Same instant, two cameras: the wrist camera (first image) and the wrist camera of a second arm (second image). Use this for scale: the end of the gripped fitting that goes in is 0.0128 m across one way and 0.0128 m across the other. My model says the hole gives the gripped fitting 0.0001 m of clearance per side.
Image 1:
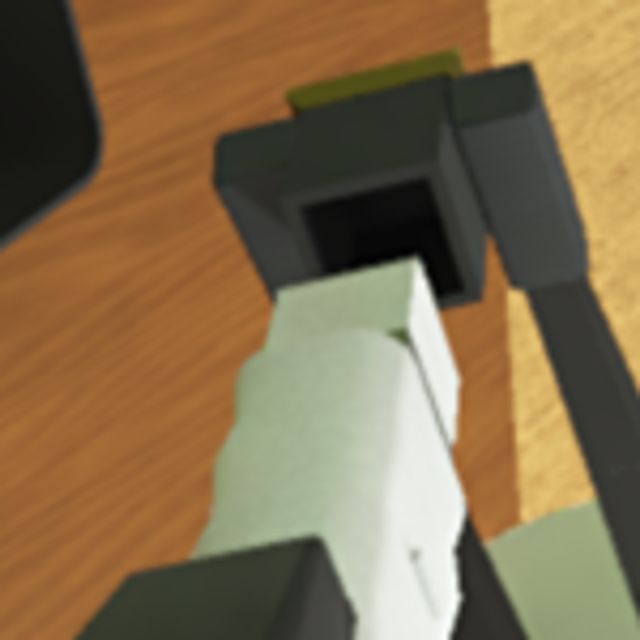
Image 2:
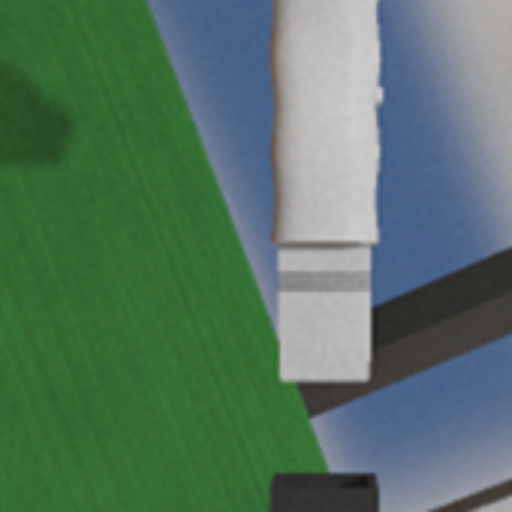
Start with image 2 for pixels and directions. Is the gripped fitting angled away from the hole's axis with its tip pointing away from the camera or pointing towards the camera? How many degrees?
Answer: 0°
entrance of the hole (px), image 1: (383, 250)
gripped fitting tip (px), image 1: (370, 331)
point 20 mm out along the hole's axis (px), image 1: (366, 358)
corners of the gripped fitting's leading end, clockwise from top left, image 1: (284, 289), (415, 259), (454, 372), (327, 400)
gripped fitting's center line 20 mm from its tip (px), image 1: (351, 457)
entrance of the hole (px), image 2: (324, 481)
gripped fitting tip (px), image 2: (324, 377)
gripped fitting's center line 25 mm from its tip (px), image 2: (324, 201)
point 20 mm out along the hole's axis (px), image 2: (324, 346)
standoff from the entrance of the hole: 15.5 mm
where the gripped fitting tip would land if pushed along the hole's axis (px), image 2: (324, 481)
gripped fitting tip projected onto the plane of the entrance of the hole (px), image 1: (383, 250)
